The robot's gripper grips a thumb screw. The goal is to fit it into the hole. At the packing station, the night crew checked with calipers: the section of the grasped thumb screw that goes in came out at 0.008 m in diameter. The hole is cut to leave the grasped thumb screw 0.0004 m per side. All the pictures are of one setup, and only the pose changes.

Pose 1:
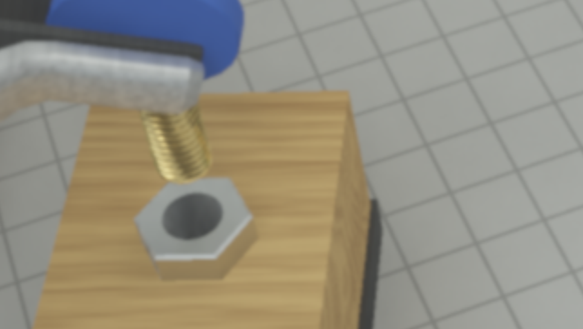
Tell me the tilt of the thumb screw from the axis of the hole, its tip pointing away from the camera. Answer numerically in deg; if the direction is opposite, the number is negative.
2.1
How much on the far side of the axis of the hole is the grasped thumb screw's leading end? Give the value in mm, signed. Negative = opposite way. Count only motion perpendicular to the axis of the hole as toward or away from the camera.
1
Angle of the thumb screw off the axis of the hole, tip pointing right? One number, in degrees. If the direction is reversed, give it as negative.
-1.3

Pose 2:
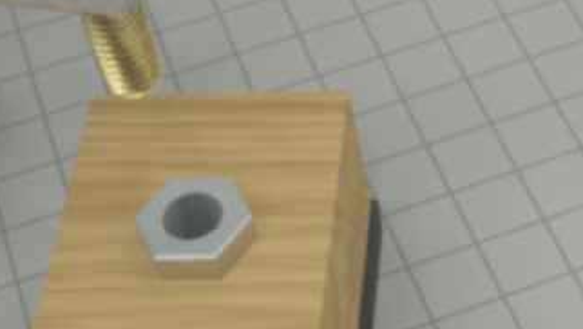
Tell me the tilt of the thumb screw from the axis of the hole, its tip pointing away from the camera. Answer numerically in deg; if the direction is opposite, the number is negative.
0.0
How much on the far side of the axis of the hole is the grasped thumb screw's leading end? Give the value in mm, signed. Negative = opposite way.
7
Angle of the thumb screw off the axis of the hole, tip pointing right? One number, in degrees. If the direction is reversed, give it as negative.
0.0

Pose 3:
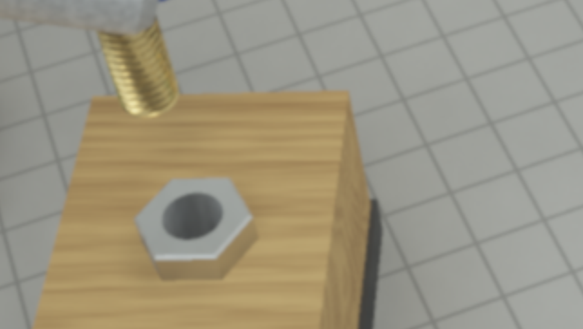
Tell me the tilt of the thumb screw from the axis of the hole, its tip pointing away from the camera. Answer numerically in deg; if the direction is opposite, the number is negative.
0.2
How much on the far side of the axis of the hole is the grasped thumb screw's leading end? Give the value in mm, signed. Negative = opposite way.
1
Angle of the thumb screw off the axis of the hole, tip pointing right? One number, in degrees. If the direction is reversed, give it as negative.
0.1

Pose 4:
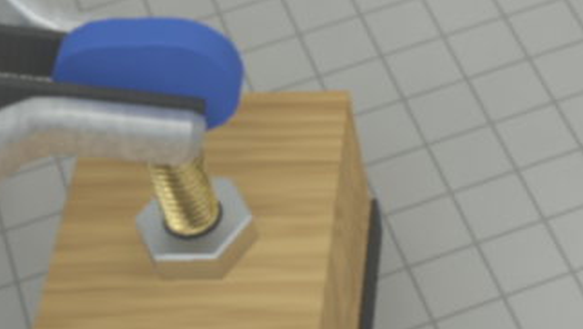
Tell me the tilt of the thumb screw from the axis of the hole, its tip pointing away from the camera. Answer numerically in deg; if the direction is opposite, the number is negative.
-0.4
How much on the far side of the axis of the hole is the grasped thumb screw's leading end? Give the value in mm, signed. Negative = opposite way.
0
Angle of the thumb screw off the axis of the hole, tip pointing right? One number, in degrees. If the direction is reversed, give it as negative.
-0.1

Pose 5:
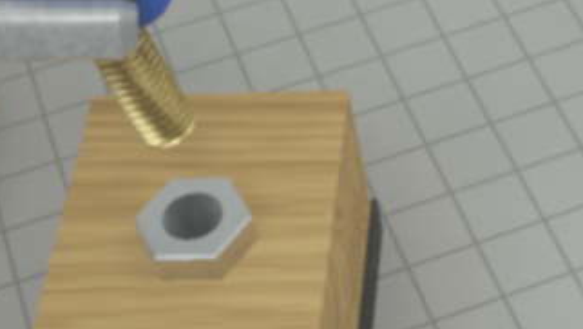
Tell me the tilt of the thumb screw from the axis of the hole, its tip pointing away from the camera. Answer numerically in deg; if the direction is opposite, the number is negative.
-6.8
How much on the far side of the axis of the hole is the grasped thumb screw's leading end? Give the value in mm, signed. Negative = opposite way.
-2
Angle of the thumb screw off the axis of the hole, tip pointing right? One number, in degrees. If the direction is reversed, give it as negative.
10.2
